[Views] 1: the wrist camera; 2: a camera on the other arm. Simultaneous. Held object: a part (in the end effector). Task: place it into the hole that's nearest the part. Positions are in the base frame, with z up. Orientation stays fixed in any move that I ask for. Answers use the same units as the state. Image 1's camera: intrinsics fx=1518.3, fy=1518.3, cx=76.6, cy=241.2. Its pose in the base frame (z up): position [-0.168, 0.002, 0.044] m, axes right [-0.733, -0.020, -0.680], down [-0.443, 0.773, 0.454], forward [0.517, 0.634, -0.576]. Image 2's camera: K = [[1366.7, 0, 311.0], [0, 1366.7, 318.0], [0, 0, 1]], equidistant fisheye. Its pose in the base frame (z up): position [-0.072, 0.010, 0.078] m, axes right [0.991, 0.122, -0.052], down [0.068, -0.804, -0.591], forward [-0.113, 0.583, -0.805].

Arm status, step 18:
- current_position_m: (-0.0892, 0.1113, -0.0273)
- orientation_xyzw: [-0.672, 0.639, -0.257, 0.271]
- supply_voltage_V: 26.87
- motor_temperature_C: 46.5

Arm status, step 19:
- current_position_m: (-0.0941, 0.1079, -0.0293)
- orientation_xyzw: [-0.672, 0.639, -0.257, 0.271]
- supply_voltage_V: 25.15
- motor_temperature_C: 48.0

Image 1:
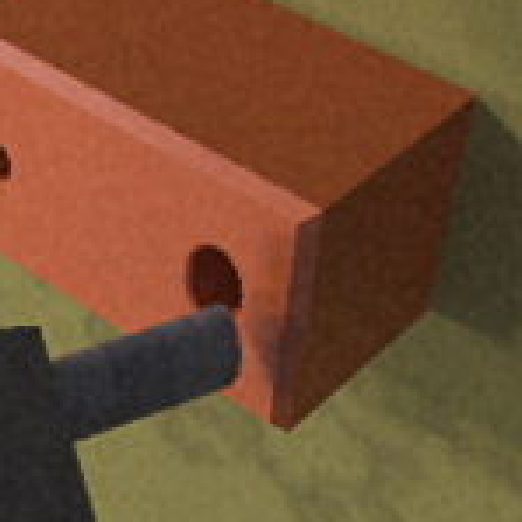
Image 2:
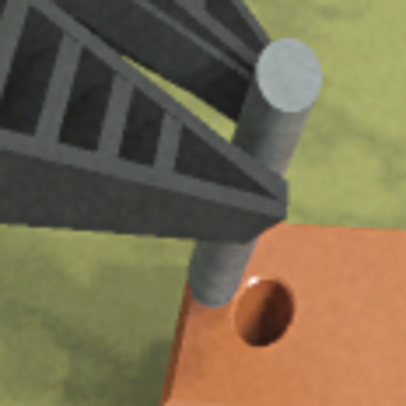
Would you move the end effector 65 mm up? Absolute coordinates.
(-0.0941, 0.1079, 0.0357)
